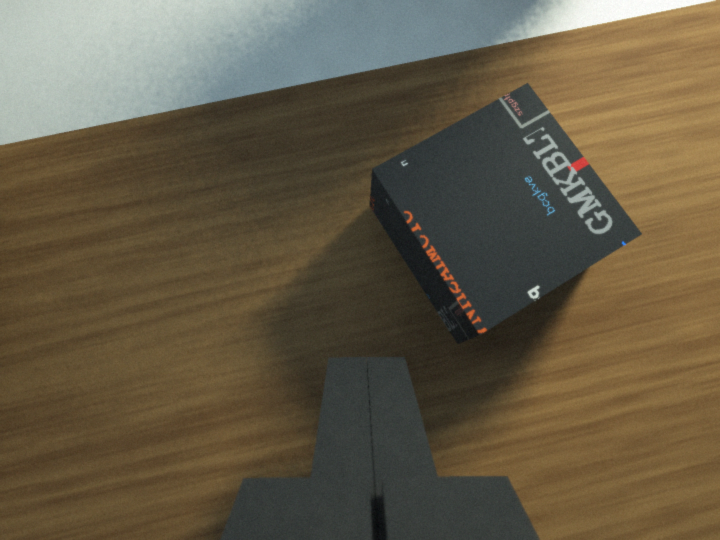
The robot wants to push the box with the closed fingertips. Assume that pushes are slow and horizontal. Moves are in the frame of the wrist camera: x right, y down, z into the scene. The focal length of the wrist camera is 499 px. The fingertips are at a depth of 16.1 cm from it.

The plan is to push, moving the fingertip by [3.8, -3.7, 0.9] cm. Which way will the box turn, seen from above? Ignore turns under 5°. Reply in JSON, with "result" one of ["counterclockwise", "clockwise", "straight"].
{"result": "counterclockwise"}

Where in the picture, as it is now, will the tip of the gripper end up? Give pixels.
[476, 276]

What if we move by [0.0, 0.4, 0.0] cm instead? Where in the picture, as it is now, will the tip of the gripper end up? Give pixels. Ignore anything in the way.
[366, 403]

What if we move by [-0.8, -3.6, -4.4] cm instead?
[336, 283]

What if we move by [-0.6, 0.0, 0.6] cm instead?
[349, 387]

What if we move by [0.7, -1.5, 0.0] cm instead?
[388, 343]

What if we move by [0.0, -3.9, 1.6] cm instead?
[366, 270]
